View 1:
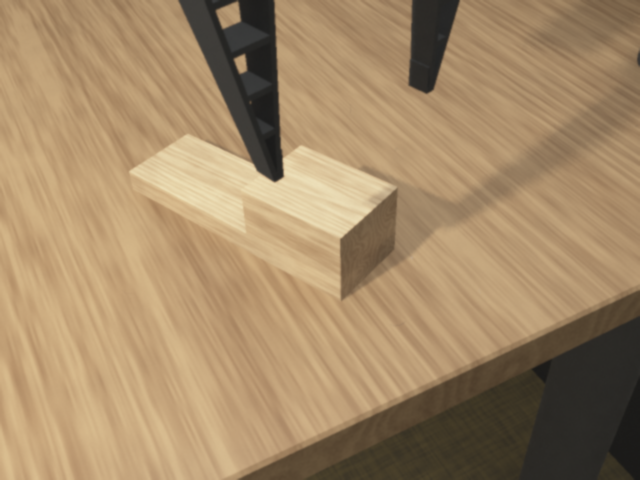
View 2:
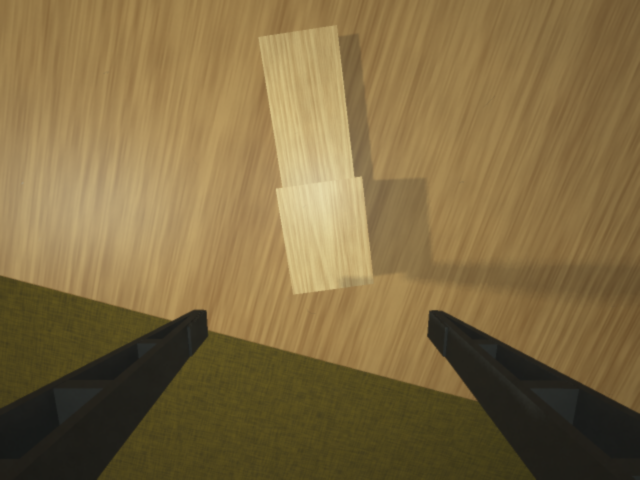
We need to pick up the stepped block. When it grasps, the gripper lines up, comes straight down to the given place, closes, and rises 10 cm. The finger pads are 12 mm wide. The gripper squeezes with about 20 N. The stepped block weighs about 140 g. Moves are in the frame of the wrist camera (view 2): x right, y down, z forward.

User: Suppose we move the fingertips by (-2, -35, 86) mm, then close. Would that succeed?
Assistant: Yes.
